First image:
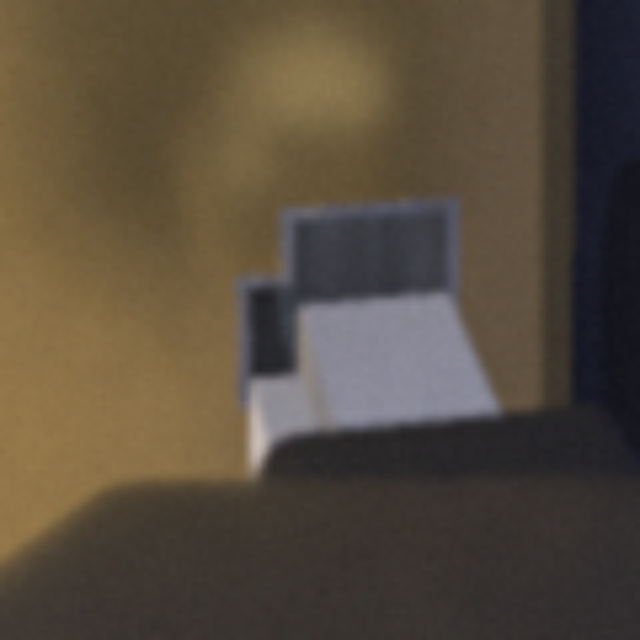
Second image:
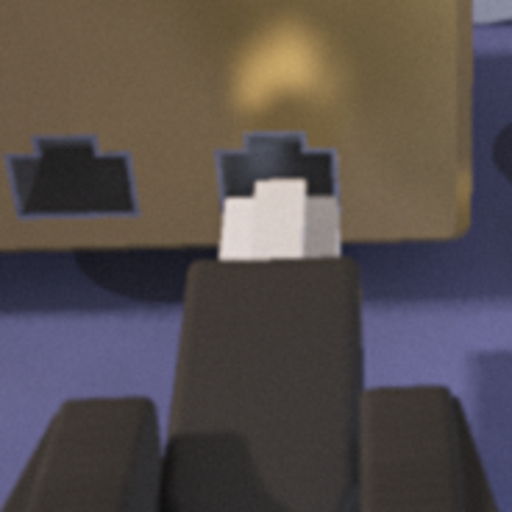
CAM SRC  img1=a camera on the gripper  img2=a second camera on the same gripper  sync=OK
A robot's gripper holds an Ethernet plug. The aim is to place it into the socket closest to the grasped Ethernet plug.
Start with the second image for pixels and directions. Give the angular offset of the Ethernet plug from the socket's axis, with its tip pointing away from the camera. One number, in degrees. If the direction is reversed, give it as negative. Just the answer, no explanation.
-2.5
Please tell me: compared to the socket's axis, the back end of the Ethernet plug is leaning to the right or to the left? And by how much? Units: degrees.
right, 0.3 deg
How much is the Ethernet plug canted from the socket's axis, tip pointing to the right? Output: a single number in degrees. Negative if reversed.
-0.3
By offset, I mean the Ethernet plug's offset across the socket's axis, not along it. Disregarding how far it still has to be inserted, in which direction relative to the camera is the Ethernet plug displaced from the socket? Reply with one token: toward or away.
toward
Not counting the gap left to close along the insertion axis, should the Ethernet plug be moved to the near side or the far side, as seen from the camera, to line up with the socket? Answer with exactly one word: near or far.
far
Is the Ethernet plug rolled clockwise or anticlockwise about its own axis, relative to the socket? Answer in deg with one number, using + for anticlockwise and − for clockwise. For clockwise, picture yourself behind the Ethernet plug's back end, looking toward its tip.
0.0
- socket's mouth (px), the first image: (371, 333)
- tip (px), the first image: (373, 417)
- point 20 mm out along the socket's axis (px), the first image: (432, 555)
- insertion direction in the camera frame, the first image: [-0.13, -0.24, 0.96]
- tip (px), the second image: (284, 221)
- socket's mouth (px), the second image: (278, 181)
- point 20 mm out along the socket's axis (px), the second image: (270, 285)
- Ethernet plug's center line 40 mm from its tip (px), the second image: (269, 495)
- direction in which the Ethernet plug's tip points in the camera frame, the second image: [-0.12, -0.65, 0.75]
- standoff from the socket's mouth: 10.1 mm
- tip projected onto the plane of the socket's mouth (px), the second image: (287, 172)
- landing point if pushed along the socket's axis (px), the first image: (347, 315)
